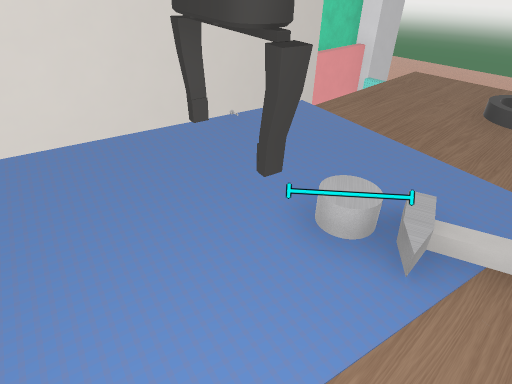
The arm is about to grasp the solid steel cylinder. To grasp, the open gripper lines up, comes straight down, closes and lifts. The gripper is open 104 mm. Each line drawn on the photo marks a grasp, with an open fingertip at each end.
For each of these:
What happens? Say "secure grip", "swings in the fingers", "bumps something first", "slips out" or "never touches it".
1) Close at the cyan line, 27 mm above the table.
secure grip
